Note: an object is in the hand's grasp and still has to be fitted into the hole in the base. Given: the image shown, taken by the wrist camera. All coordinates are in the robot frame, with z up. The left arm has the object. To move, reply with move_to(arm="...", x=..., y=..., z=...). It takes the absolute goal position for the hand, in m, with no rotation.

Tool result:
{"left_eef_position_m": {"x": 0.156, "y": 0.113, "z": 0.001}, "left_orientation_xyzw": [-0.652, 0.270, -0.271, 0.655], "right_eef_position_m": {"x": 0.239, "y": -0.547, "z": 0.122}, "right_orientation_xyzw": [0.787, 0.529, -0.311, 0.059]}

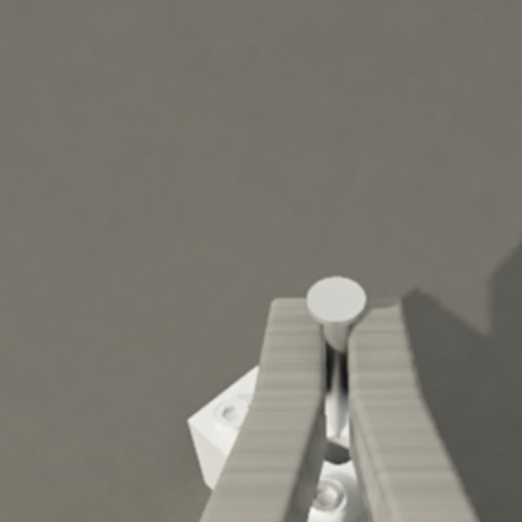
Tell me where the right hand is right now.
{"x": 0.239, "y": -0.547, "z": 0.122}

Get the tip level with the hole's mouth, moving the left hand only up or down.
move_to(arm="left", x=0.156, y=0.113, z=-0.005)
